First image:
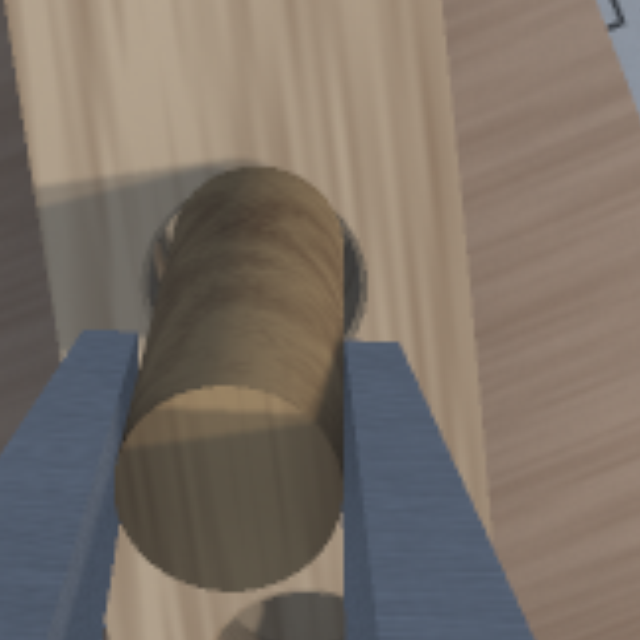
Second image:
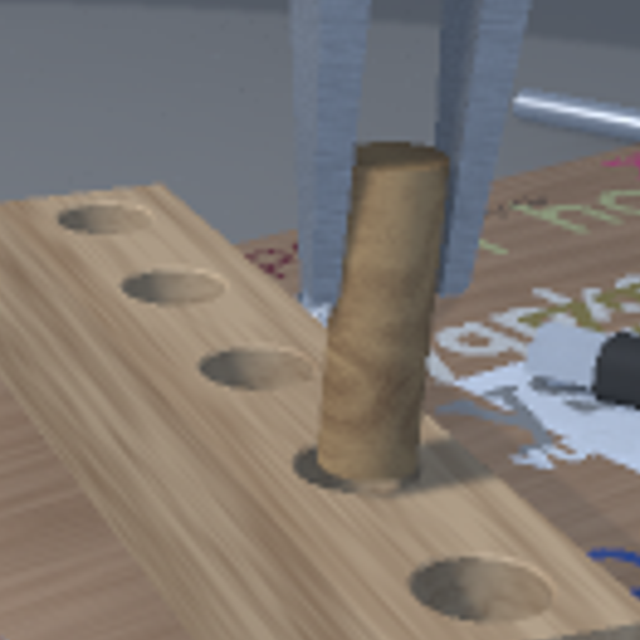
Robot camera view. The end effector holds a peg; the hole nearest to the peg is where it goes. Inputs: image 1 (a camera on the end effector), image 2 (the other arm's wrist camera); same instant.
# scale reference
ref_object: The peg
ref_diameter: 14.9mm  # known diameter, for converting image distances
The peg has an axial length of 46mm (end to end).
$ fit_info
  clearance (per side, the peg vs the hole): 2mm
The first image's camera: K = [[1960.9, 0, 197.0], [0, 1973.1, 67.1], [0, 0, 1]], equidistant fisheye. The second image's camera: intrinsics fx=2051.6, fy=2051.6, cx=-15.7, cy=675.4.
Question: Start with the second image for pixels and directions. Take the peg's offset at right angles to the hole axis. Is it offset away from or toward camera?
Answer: Toward
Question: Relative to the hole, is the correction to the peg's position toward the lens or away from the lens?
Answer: Away from the lens
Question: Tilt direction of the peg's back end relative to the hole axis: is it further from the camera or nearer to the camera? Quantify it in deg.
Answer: further, 2 degrees
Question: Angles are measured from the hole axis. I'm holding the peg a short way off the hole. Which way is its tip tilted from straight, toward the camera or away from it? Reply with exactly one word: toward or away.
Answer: toward
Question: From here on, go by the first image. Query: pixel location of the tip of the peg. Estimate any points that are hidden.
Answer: (257, 248)
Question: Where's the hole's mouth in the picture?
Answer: (254, 287)
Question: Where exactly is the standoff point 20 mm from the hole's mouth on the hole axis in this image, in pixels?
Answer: (249, 374)
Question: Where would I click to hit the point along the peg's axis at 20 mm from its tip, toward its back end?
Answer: (246, 336)
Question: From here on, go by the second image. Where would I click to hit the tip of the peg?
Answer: (366, 460)
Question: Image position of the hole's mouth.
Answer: (358, 464)
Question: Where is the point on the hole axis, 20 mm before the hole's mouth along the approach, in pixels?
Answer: (367, 342)
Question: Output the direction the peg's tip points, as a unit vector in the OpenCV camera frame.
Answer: [0.01, 0.86, 0.50]
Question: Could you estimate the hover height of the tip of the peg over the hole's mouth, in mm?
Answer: 3 mm
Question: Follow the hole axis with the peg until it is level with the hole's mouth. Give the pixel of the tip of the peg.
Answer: (365, 477)
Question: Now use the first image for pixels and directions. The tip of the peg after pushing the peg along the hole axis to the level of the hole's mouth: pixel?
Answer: (258, 238)
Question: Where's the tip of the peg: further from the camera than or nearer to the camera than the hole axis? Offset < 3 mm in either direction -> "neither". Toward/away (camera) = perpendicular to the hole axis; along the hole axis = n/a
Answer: nearer
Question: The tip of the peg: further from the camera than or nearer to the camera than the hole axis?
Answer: nearer
